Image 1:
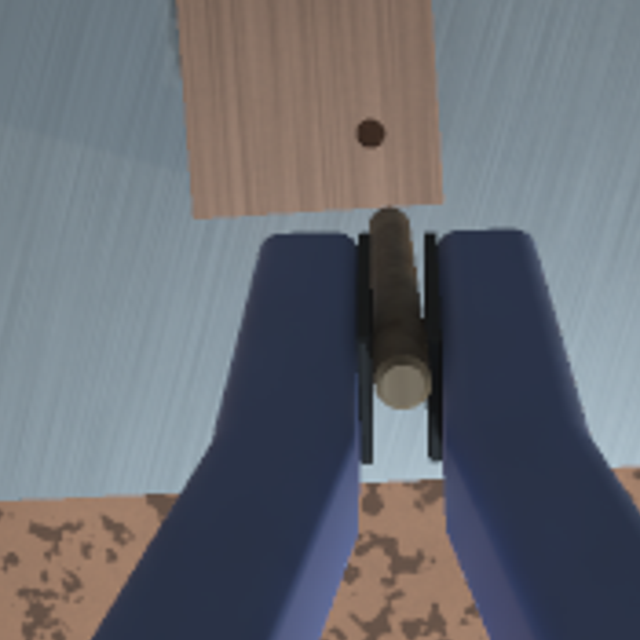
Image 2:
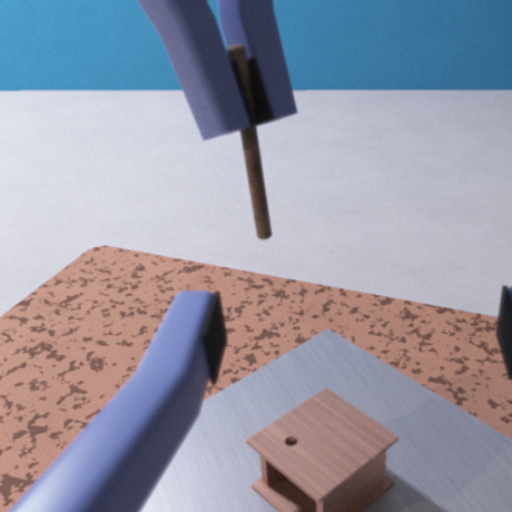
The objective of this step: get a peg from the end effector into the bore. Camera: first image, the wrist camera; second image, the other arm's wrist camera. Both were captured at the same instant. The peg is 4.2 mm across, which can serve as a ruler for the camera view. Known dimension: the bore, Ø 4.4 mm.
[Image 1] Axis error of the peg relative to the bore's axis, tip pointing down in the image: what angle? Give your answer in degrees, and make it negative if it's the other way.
-6
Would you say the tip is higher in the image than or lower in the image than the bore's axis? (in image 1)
Lower
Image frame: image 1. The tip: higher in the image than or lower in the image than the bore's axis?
Lower
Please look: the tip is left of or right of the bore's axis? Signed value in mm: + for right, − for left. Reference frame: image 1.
3
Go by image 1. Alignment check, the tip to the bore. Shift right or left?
Left
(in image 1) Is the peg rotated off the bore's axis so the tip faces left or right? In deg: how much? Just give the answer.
1 degree left
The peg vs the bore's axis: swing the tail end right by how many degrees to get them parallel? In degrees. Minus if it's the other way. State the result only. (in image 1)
-1
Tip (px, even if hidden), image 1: [389, 226]
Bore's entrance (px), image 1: [370, 133]
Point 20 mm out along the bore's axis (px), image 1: [368, 144]
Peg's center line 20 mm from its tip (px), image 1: [393, 280]
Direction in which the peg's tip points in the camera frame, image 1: [0.00, -0.30, 0.96]
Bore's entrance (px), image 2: [291, 441]
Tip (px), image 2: [264, 237]
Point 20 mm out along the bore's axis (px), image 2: [289, 397]
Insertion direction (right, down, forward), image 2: [-0.02, 0.81, 0.59]
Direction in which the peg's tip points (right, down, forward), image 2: [0.07, 0.84, 0.53]
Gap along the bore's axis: 77 mm
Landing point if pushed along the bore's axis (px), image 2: [278, 439]
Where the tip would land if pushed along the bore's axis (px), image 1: [390, 156]
